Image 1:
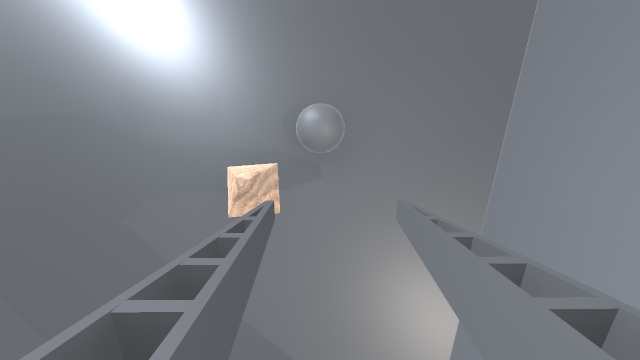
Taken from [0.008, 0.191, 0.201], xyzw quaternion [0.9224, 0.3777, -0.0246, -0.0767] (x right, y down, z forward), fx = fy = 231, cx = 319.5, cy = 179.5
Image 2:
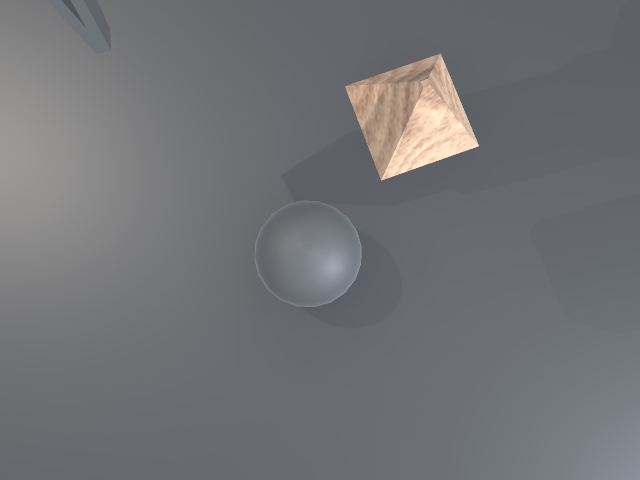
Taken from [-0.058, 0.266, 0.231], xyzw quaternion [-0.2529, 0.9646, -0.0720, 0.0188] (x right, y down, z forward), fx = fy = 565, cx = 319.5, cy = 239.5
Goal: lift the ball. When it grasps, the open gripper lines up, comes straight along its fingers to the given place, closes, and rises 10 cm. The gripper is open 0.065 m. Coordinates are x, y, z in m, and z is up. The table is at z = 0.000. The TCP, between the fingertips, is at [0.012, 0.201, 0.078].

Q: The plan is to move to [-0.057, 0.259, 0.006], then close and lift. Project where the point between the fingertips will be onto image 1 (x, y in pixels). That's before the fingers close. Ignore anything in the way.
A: [319, 112]

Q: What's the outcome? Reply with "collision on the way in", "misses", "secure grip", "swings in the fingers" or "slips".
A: secure grip
